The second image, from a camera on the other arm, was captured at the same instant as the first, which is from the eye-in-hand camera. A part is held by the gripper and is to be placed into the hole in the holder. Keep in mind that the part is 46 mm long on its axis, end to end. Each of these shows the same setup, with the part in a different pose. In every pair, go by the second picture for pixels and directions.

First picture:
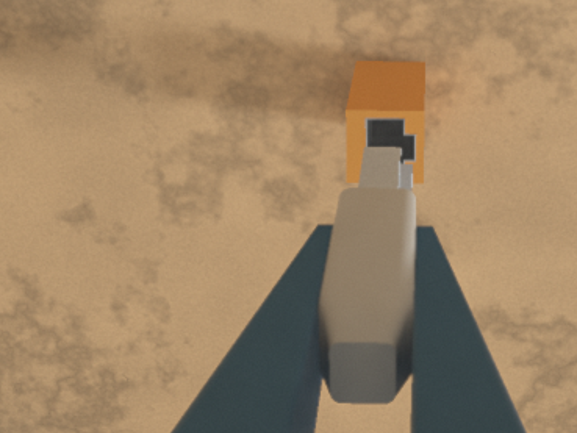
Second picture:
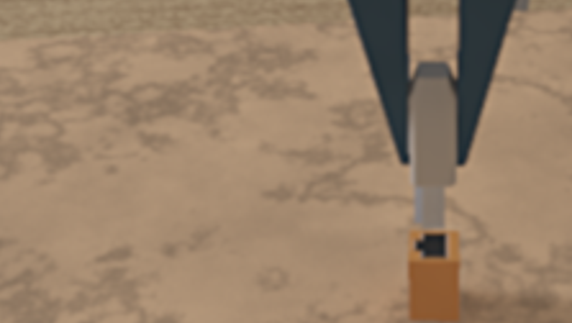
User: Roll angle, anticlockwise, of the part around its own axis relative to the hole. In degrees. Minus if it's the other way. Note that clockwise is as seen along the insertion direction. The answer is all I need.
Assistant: 0
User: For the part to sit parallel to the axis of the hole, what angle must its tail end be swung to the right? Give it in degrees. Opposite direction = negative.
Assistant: 0
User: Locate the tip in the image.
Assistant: (434, 218)
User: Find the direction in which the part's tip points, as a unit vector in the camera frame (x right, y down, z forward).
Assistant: [-0.01, 0.78, 0.62]
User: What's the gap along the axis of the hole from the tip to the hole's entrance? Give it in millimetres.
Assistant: 10 mm

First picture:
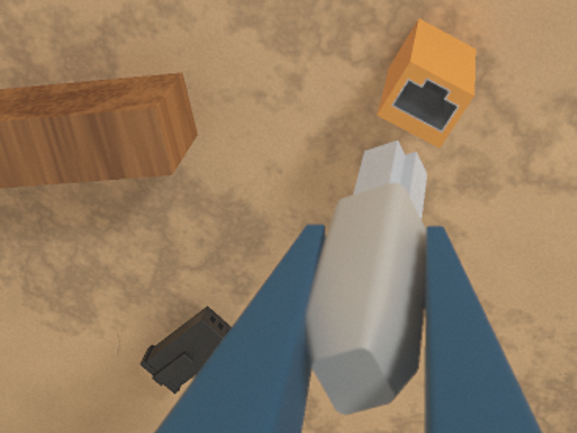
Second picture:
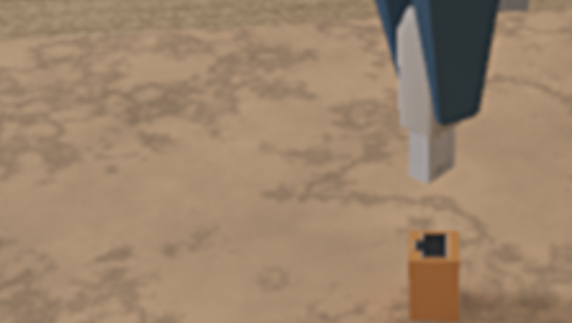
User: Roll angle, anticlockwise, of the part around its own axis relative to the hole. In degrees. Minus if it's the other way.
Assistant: -38
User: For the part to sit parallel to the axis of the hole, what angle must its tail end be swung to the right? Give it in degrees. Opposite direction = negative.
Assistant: 0
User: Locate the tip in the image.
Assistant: (432, 172)
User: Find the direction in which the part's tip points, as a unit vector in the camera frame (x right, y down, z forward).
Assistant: [-0.02, 0.78, 0.62]
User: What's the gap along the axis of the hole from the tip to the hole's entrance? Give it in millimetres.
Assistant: 28 mm

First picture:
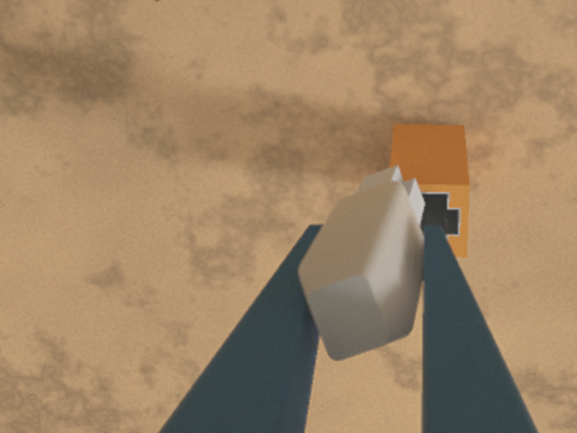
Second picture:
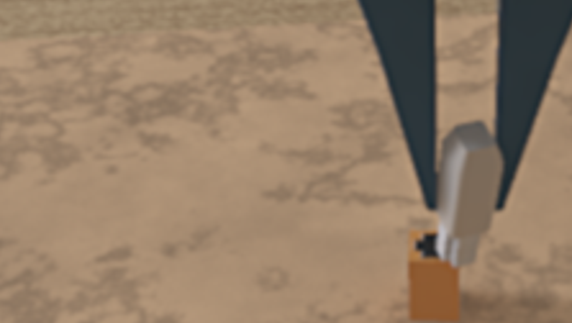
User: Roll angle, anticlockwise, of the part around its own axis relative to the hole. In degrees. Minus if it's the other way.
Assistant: +23
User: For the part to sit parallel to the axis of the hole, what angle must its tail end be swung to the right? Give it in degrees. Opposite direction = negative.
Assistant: -5
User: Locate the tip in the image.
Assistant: (457, 250)
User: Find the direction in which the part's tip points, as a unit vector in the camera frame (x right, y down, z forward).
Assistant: [-0.10, 0.59, 0.80]
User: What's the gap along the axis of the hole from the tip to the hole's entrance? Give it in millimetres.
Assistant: 3 mm
